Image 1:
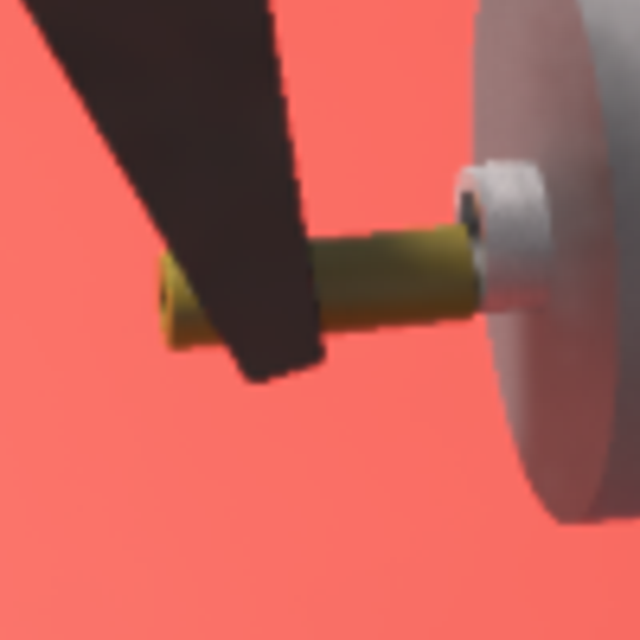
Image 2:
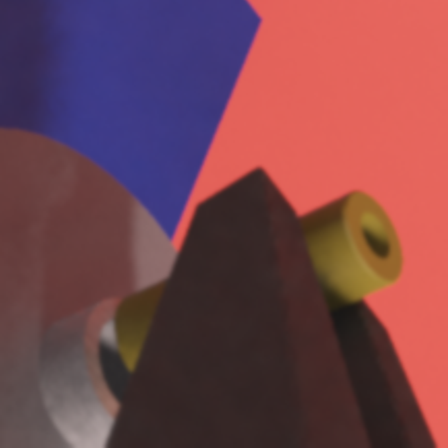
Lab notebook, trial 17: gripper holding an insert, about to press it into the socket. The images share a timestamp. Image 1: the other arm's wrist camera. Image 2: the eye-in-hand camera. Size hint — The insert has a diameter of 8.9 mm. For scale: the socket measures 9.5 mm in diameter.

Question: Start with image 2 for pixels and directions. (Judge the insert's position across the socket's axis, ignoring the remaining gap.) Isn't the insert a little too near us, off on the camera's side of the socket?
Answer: No
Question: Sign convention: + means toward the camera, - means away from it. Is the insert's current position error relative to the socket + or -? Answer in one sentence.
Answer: The error is -.
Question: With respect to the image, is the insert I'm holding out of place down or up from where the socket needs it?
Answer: up
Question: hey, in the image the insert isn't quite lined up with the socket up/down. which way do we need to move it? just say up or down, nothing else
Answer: down
